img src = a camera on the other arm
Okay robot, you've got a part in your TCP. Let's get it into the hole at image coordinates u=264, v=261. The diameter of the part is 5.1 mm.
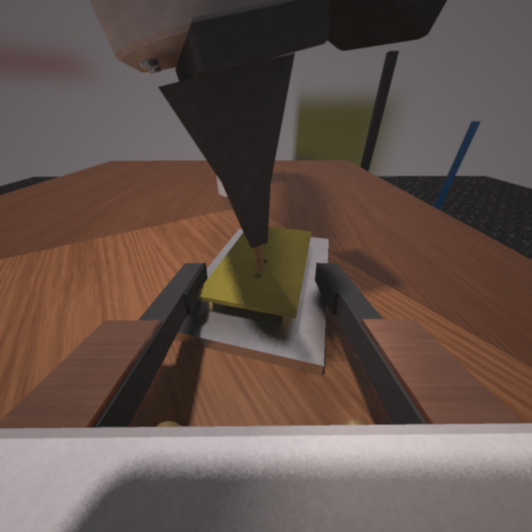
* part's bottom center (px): [260, 267]
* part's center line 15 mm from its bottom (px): [258, 251]
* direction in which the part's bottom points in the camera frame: [0.07, 0.72, 0.69]
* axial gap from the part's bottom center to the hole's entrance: 0.6 mm
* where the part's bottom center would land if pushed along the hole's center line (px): [260, 268]
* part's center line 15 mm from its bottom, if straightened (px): [259, 248]
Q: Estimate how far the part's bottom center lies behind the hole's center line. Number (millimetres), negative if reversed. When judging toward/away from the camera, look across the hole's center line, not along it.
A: -8.9
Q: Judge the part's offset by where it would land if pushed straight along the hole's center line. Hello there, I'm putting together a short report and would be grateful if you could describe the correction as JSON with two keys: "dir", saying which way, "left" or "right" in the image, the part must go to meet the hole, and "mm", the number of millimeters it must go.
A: {"dir": "right", "mm": 2.8}
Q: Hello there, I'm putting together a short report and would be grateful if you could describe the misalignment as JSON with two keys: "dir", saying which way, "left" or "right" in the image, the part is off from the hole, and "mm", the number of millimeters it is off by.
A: {"dir": "left", "mm": 2.8}
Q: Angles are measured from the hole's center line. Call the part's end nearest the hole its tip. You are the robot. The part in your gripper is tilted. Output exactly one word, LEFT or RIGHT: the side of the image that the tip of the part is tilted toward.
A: RIGHT
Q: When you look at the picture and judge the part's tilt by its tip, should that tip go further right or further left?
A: The tip should go further left.
